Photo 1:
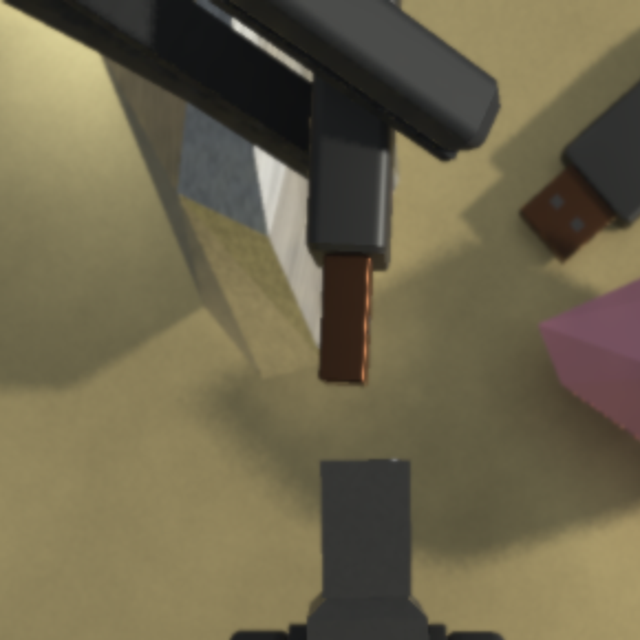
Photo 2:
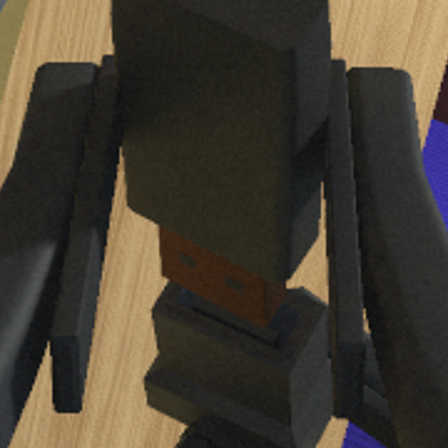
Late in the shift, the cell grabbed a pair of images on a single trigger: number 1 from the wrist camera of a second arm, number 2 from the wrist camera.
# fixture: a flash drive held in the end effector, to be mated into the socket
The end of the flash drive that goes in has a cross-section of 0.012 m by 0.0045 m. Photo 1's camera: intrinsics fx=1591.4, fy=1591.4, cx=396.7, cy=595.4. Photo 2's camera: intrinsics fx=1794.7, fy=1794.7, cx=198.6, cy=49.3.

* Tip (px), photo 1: [343, 384]
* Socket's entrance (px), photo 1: [364, 460]
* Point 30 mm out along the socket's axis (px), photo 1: [360, 151]
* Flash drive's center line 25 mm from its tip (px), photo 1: [355, 126]
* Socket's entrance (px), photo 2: [238, 308]
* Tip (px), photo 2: [223, 286]
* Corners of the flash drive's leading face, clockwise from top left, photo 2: [183, 243], [287, 295], [264, 330], [159, 276]
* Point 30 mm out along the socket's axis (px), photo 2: [225, 150]
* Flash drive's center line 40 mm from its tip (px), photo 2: [220, 31]
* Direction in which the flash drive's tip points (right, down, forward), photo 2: [0.02, 0.62, 0.78]
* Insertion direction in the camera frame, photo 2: [0.06, 0.59, 0.81]
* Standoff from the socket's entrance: 7.5 mm
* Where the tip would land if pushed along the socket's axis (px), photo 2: [226, 321]
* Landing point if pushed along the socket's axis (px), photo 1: [344, 460]

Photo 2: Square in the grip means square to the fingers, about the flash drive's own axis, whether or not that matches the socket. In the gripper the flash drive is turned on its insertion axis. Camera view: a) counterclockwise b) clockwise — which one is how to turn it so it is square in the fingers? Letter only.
a

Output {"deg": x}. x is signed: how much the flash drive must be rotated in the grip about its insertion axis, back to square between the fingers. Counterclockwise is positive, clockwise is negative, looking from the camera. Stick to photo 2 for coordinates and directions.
{"deg": 29}

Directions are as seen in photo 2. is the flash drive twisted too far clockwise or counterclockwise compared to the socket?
clockwise

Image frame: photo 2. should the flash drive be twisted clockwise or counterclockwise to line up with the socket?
counterclockwise

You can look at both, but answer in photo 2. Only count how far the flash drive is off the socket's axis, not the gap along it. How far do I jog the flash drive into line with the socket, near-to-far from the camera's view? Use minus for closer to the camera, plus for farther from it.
+1.4 mm

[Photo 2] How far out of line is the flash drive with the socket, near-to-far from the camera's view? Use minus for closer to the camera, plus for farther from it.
-1.4 mm

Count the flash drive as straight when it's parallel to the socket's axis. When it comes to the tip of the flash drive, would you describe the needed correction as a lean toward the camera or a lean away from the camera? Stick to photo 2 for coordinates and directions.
Away

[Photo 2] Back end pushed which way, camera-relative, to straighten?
Toward the camera.
